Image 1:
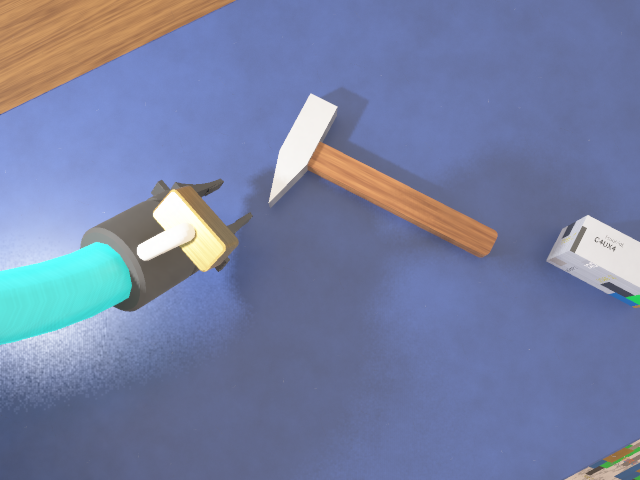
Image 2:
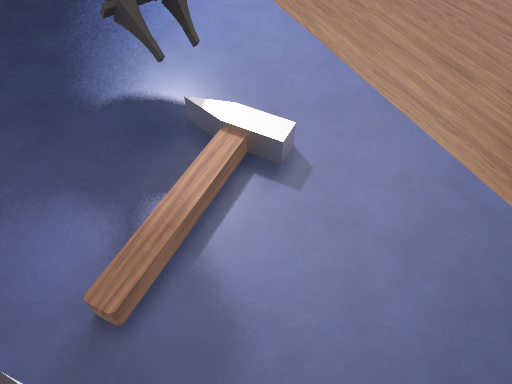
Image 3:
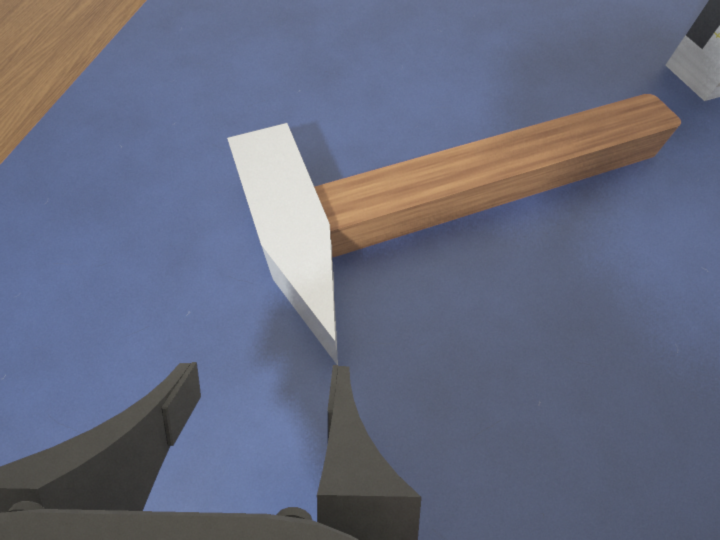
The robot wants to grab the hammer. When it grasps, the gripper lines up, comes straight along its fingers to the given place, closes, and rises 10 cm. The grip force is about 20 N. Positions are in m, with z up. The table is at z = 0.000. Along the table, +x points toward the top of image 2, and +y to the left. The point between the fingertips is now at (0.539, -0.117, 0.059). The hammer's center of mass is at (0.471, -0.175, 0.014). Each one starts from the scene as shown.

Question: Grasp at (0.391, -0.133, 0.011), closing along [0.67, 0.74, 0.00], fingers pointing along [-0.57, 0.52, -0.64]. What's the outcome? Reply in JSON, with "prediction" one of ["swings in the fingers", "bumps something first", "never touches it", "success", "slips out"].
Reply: {"prediction": "bumps something first"}

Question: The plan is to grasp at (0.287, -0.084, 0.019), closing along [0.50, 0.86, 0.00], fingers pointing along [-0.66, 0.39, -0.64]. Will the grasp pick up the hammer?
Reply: No.

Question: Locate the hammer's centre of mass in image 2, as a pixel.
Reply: (239, 135)

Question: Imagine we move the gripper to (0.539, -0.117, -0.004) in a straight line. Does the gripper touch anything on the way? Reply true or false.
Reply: true

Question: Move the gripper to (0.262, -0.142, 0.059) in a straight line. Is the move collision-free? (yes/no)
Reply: yes
